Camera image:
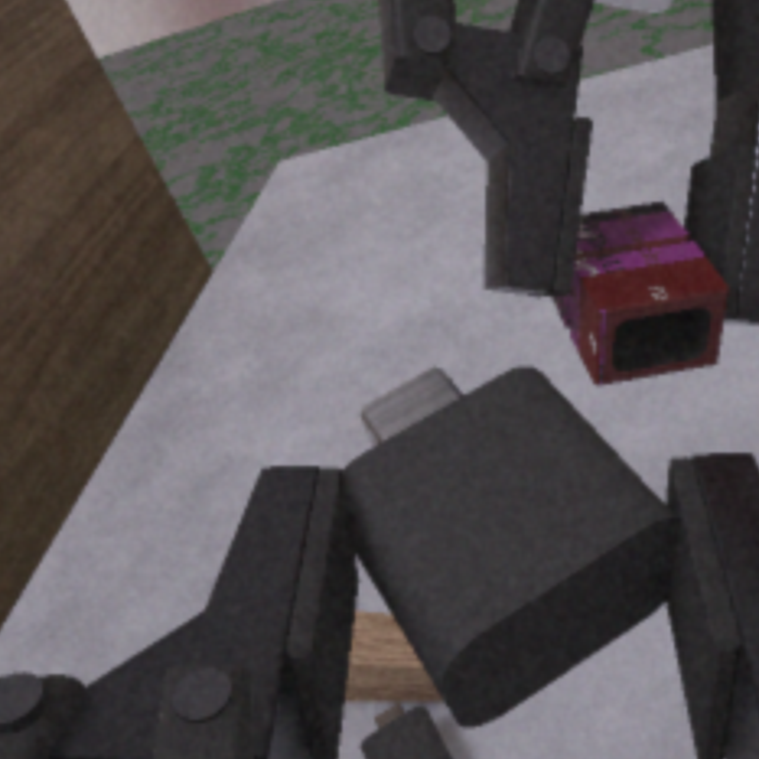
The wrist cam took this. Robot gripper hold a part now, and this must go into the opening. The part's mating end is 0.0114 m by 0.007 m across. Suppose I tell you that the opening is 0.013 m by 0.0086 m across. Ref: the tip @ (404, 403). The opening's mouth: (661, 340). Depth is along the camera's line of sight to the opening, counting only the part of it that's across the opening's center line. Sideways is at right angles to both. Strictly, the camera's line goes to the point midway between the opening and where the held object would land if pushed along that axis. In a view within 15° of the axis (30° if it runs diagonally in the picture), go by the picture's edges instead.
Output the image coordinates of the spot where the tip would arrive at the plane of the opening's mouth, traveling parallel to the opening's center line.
(399, 382)

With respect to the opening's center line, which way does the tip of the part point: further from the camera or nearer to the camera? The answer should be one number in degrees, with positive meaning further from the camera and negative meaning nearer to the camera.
-9.9

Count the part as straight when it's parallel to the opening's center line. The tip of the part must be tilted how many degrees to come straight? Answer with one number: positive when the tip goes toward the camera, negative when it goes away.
-9.9°

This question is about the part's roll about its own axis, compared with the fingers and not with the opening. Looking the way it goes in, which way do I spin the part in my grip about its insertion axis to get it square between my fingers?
Clockwise

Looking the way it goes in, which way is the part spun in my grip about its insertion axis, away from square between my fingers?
Counterclockwise

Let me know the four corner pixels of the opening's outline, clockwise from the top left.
(614, 321), (712, 304), (706, 357), (611, 374)

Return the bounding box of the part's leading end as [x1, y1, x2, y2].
[358, 363, 447, 442]

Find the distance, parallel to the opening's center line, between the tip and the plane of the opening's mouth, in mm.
4 mm

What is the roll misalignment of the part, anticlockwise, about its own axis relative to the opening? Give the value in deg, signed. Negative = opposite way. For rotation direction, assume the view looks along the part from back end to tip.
9.0

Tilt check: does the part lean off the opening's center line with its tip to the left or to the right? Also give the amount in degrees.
left, 16.0°

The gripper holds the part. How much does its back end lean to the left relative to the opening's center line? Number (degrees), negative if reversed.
-16.0

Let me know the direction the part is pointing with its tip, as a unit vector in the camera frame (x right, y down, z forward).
[-0.50, -0.55, 0.67]
